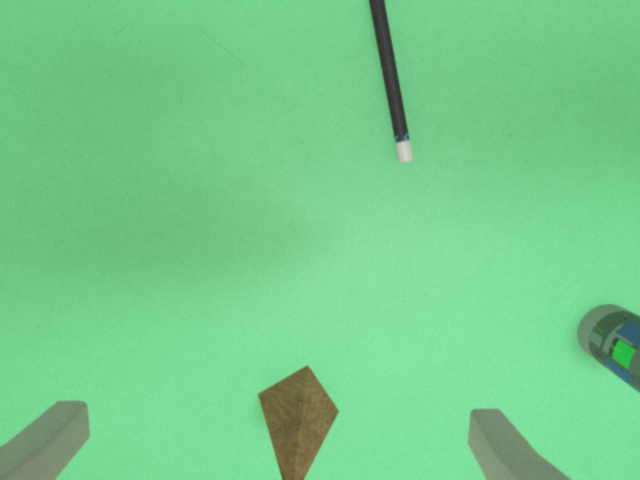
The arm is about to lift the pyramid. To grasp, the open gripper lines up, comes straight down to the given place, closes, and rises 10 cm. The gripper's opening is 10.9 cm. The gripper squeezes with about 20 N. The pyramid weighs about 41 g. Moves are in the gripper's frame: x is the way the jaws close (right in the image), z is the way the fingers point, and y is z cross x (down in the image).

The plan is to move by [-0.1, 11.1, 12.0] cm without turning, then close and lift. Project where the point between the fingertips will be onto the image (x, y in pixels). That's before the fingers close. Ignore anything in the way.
[294, 472]

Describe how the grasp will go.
It's held firmly, and lifts cleanly.
